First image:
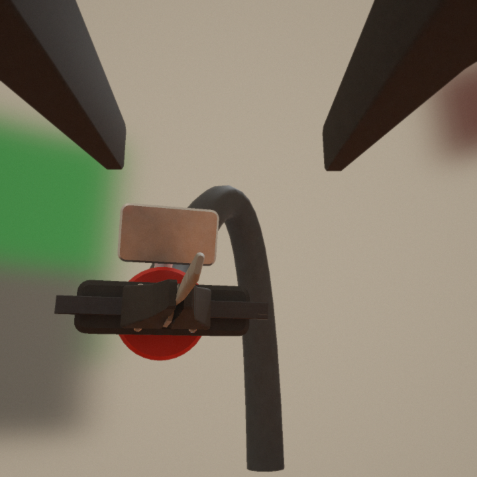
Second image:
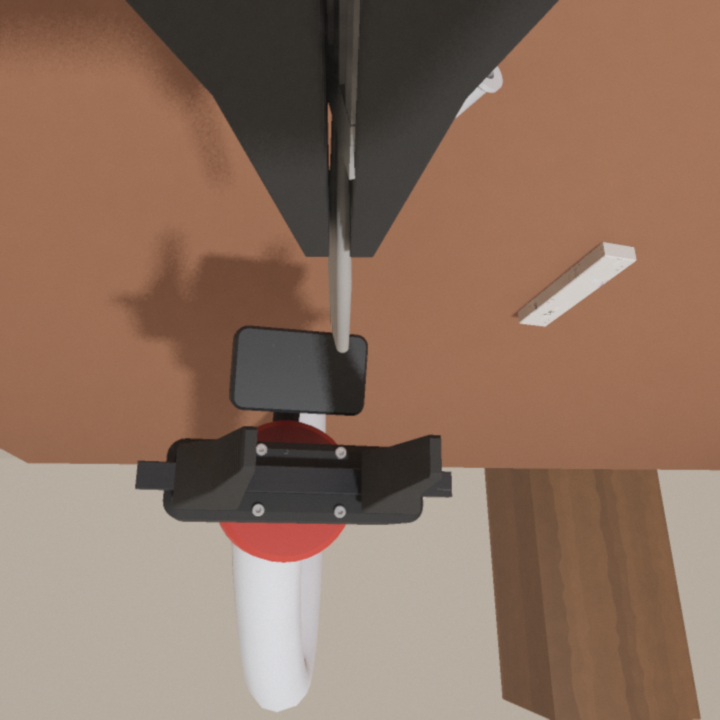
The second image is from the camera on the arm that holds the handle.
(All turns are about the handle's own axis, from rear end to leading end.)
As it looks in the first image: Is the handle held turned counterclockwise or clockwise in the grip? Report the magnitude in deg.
clockwise, 13°

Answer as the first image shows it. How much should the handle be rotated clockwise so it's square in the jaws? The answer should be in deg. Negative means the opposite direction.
-13
